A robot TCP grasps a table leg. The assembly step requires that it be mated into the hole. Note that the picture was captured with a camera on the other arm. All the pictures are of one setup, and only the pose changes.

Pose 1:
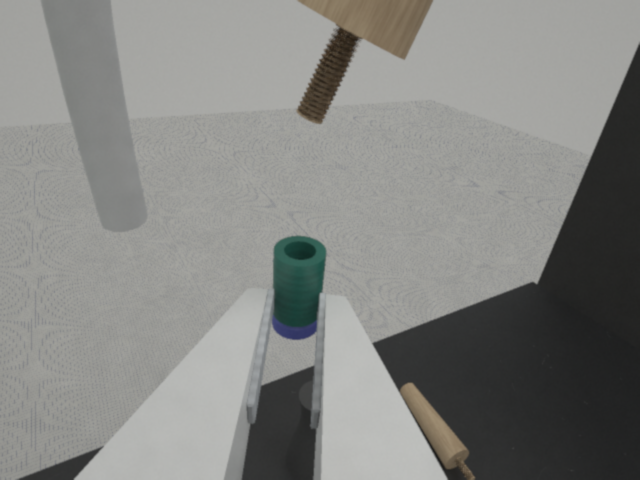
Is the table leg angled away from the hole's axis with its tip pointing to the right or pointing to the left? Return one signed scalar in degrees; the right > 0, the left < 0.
-22
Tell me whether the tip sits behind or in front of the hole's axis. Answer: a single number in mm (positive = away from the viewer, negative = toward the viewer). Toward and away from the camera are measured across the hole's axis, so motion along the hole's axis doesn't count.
4.1
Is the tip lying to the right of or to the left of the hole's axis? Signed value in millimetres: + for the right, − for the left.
0.1
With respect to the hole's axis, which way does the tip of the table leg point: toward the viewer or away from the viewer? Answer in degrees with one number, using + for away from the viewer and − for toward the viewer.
-3
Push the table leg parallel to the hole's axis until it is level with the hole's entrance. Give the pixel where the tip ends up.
(301, 240)
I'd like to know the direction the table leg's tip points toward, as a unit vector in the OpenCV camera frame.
[-0.44, 0.78, 0.45]

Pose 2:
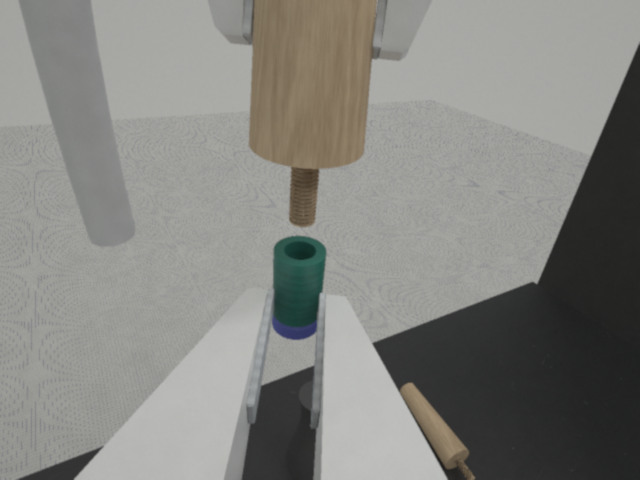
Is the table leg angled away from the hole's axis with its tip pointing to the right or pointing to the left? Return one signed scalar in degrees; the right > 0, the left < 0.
0
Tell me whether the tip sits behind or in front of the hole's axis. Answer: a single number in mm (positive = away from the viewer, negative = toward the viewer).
0.0
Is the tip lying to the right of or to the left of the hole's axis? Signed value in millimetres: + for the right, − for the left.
0.0
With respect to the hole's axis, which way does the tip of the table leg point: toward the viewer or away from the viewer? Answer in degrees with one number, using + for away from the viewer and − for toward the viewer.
0
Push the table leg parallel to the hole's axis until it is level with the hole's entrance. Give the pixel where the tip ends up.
(300, 250)
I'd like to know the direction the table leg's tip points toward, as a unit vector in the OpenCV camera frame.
[-0.08, 0.83, 0.55]

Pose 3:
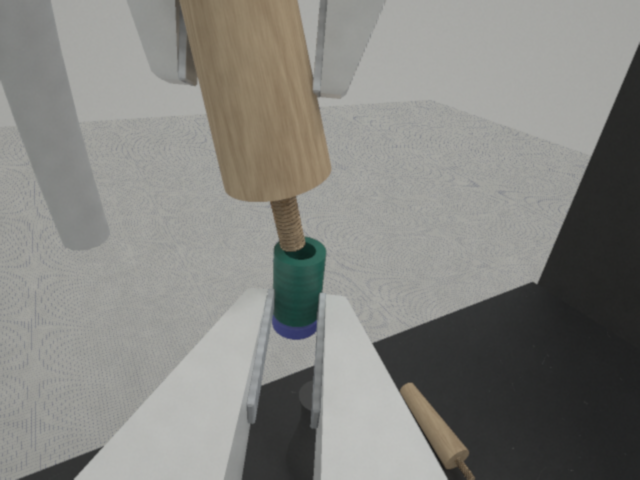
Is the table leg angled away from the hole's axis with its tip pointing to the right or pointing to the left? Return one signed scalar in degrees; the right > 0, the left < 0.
13
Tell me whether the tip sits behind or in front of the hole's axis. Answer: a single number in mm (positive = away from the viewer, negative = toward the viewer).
1.1
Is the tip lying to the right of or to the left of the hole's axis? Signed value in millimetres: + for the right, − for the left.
-1.7
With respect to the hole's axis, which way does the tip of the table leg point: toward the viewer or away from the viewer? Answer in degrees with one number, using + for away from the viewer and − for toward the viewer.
-1
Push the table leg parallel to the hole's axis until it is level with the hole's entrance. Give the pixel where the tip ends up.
(292, 247)
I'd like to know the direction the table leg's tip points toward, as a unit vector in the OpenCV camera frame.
[0.15, 0.83, 0.54]

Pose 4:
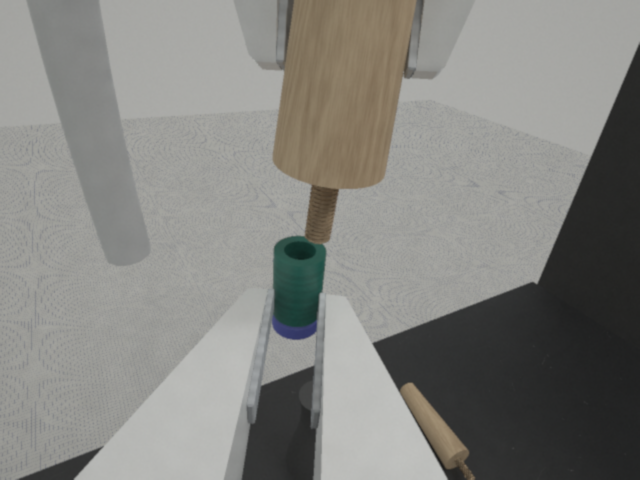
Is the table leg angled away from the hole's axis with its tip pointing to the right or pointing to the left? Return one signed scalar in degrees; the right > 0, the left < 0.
-3
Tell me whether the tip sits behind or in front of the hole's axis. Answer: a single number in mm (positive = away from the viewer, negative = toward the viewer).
-1.3
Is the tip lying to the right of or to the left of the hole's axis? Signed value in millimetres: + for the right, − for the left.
3.6
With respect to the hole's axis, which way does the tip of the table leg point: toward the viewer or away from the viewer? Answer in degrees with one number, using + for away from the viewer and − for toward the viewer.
-1
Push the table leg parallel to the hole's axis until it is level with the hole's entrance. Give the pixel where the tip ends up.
(315, 254)
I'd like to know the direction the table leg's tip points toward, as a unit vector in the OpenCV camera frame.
[-0.14, 0.83, 0.53]

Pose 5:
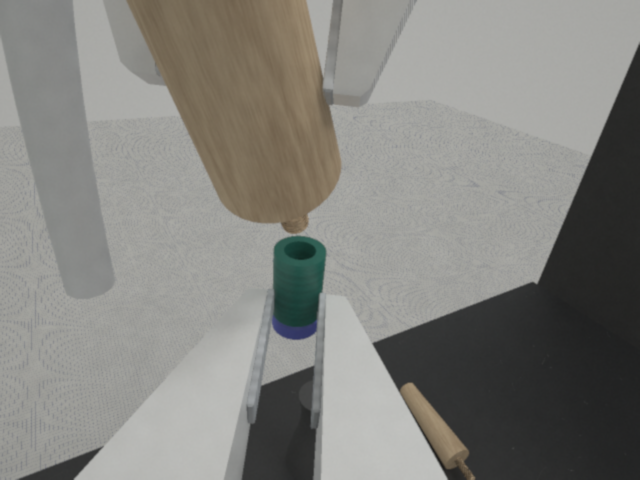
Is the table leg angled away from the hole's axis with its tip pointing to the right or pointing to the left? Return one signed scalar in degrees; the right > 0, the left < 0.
12
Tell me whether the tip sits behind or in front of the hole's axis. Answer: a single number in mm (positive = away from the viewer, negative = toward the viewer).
-3.3
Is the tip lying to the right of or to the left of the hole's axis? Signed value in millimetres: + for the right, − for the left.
-1.4
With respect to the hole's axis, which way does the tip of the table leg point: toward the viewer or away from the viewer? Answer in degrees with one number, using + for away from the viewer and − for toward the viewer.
26
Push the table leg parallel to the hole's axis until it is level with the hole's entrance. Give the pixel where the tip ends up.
(293, 258)
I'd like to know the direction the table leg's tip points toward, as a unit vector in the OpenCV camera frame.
[0.13, 0.50, 0.85]

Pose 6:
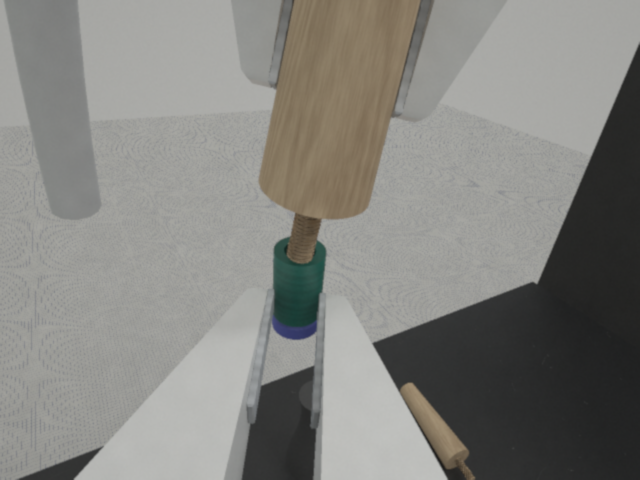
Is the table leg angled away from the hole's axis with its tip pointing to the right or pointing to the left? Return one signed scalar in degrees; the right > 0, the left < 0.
-7
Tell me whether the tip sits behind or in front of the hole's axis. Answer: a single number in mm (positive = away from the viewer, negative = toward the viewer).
-2.8
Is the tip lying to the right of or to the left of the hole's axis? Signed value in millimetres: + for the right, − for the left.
0.0
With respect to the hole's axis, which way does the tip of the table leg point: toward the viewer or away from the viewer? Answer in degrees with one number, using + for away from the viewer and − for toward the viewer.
2
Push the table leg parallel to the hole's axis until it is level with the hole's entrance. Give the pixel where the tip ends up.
(299, 257)
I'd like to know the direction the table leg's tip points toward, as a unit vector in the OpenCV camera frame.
[-0.20, 0.80, 0.57]

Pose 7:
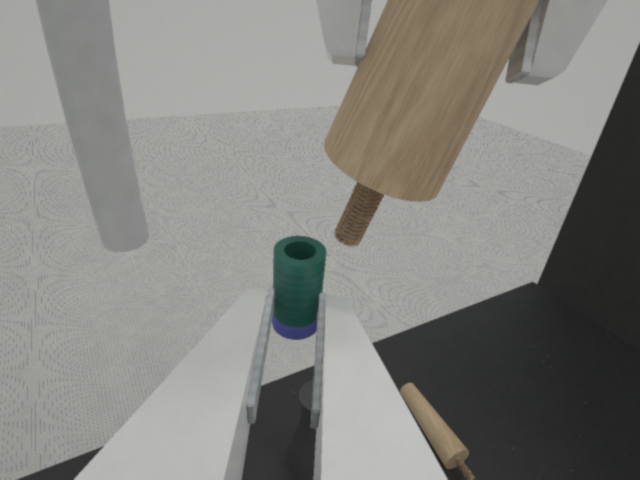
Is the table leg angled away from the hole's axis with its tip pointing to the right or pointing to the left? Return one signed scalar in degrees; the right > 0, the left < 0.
-15
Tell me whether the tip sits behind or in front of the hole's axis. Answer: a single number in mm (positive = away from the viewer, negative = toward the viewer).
-6.6
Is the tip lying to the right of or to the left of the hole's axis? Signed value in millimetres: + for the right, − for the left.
9.8
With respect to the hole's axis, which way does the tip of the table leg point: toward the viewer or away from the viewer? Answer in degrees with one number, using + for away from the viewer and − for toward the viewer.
2
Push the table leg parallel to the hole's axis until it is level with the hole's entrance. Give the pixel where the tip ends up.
(342, 271)
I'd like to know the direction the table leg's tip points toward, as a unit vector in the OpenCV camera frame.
[-0.33, 0.76, 0.56]

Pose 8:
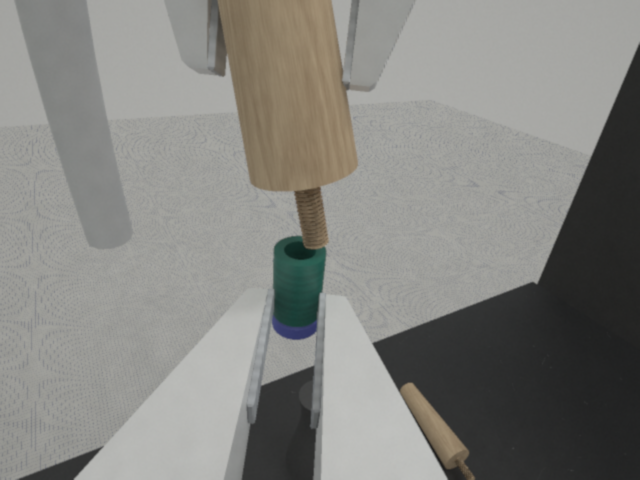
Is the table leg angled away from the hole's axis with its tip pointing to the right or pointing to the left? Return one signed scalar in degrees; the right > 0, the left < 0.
13
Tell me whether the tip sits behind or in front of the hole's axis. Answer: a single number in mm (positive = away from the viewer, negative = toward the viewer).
-0.1
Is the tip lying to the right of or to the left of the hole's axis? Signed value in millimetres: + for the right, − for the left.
3.6
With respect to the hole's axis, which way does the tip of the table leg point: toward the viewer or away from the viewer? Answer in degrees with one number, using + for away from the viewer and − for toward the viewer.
-5
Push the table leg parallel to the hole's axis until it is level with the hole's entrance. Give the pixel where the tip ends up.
(315, 251)
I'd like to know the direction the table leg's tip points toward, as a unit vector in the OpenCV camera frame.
[0.14, 0.87, 0.47]
